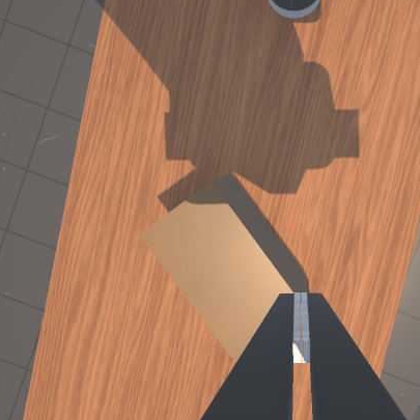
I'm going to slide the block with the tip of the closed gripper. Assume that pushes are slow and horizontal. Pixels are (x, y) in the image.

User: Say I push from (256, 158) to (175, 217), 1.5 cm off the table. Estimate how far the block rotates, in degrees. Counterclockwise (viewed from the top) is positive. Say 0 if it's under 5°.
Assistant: 45

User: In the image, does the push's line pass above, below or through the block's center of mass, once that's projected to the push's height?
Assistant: Above it

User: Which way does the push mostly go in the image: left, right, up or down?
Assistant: left
